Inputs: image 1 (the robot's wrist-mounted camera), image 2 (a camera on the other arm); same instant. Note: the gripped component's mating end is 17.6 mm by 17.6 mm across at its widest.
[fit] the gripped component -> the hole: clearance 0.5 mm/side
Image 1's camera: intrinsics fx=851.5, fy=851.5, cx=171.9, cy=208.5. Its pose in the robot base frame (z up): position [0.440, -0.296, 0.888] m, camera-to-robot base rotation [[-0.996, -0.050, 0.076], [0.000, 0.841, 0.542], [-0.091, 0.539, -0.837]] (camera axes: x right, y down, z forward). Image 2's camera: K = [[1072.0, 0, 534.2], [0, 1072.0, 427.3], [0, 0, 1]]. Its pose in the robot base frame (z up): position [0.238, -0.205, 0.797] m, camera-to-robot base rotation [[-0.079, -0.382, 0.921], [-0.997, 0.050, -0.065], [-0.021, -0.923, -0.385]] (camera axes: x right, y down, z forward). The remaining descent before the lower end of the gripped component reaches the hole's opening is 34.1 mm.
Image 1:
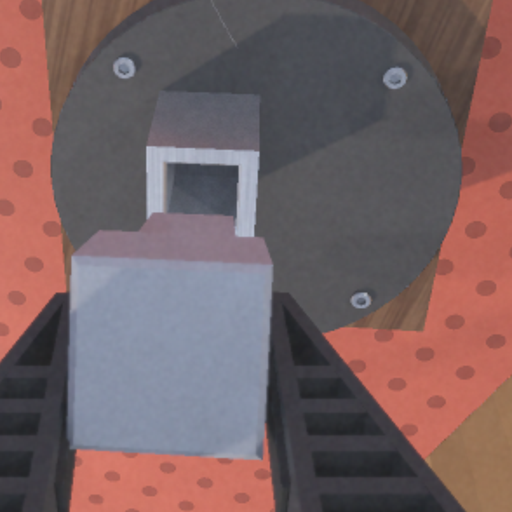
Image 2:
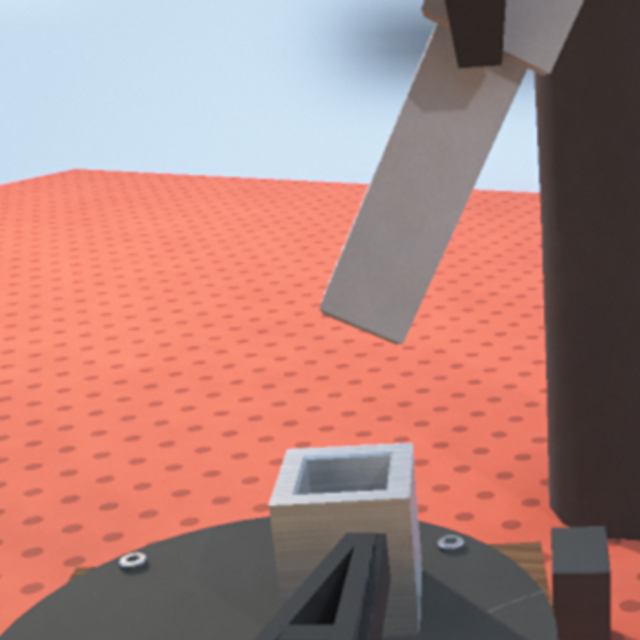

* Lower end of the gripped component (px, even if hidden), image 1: (191, 253)
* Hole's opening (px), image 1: (201, 196)
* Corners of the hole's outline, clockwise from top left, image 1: (165, 164), (238, 167), (235, 228), (165, 224)
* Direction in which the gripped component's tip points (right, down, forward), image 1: [0.06, -0.10, 0.99]
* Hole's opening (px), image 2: (345, 472)
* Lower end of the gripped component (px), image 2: (362, 318)
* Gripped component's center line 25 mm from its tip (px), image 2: (410, 206)
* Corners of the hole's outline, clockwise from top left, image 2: (306, 456), (390, 452), (386, 488), (296, 493)
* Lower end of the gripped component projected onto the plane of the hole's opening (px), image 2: (375, 470)
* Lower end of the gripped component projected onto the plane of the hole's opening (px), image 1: (201, 175)
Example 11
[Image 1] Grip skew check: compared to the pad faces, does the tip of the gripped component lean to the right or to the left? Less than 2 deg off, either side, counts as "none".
Right
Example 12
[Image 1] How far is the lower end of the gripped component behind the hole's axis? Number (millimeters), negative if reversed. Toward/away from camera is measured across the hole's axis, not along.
-6.4
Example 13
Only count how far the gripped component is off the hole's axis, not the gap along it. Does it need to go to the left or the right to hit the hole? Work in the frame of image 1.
right
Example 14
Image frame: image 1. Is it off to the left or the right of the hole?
left
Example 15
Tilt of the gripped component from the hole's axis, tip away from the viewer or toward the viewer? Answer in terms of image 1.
Away
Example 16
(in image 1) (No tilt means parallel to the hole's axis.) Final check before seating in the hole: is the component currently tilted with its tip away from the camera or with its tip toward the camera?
It is tilted with its tip 27° away from the camera.
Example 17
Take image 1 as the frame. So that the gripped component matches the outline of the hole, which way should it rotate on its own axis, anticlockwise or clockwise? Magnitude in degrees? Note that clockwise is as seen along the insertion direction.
0 deg
